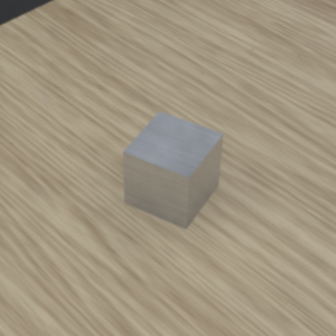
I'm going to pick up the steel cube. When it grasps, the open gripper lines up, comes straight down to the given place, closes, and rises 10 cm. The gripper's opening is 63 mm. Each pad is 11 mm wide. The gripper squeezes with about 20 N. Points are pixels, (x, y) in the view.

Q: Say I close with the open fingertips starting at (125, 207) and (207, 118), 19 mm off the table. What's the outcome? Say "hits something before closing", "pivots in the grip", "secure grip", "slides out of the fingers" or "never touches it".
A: secure grip
